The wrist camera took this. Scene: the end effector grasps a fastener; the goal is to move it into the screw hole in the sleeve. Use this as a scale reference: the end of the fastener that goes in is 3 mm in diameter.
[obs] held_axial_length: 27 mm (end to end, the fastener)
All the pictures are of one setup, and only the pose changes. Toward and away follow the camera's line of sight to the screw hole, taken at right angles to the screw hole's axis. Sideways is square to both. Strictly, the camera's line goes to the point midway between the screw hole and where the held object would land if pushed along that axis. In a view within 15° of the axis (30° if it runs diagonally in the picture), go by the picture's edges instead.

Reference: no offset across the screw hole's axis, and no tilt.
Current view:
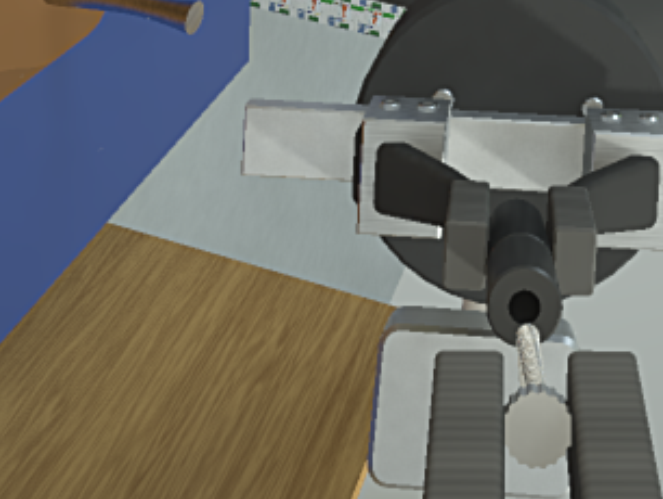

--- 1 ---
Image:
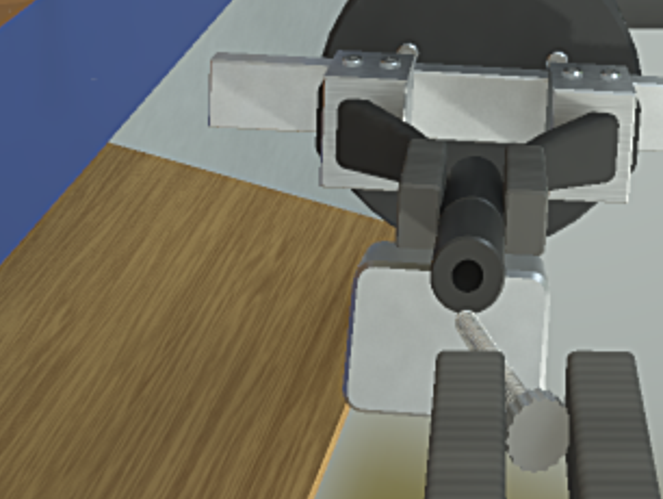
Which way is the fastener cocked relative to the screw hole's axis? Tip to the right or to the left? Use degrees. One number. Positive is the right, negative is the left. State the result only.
-18

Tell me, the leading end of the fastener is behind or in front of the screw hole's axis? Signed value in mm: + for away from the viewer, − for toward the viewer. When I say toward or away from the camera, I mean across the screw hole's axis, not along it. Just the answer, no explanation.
+1

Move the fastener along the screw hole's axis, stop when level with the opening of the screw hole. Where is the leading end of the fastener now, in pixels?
[468, 279]

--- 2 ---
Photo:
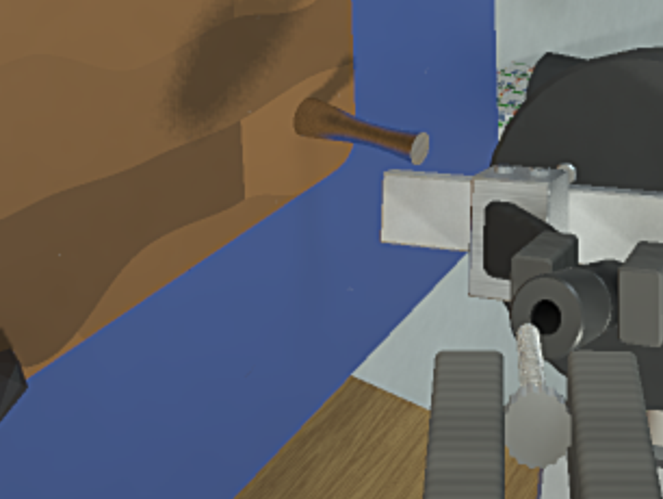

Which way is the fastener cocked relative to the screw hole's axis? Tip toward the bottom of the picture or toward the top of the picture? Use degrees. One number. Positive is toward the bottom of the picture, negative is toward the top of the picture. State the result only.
-17

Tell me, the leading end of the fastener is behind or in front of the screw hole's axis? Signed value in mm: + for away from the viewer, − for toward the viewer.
0

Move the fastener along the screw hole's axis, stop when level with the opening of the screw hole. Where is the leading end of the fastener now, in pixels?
[550, 325]

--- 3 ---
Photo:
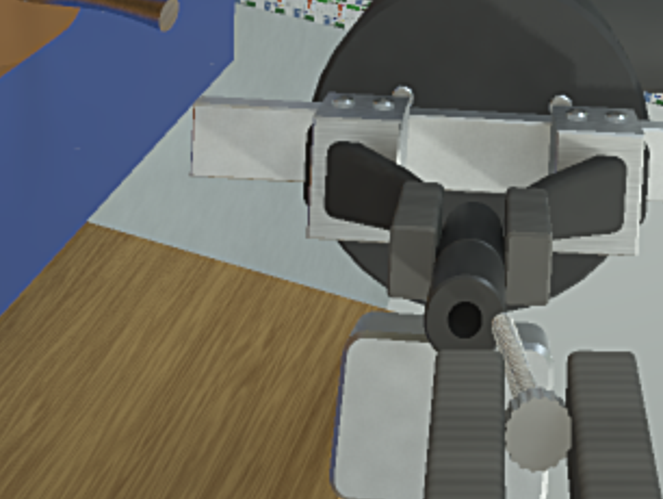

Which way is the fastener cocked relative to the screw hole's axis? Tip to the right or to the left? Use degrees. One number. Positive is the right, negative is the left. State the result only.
-7

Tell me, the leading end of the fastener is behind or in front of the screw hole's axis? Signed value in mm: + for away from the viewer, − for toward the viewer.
0

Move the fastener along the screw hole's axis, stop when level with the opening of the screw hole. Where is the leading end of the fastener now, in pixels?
[502, 320]

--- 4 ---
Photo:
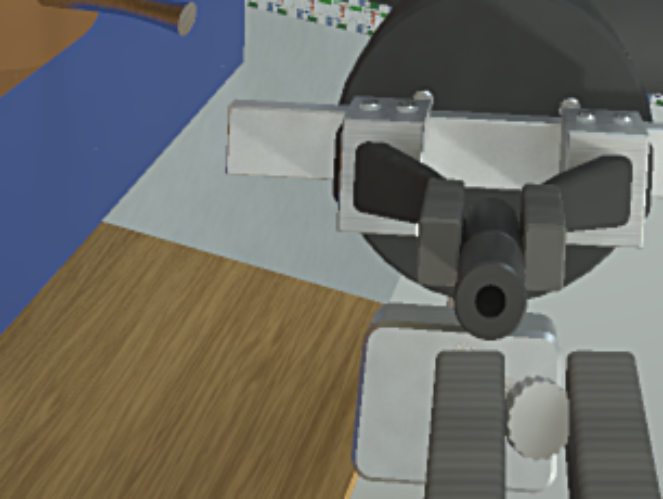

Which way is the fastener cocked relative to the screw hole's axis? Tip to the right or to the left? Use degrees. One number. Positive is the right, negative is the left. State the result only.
-19

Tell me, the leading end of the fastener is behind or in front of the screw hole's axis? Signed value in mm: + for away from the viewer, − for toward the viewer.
+2

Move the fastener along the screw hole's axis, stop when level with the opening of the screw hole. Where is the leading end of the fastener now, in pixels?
[466, 311]

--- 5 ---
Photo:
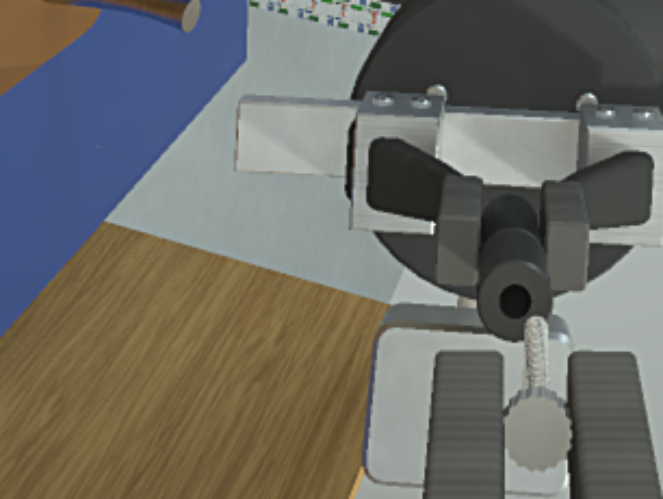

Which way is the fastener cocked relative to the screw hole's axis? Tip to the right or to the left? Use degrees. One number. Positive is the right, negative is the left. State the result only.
+3

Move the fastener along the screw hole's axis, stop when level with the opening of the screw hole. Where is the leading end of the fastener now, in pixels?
[532, 301]

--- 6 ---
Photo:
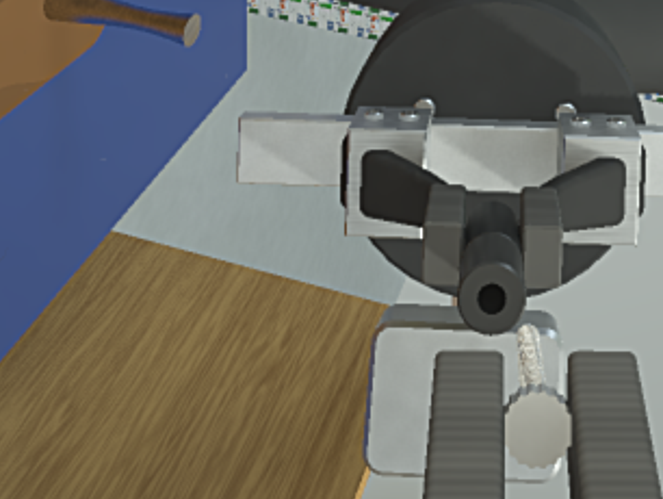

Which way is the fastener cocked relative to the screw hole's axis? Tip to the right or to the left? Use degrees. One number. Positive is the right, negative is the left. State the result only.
0

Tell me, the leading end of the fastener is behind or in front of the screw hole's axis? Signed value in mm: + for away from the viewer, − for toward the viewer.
-3

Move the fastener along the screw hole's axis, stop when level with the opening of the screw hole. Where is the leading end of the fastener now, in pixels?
[521, 277]
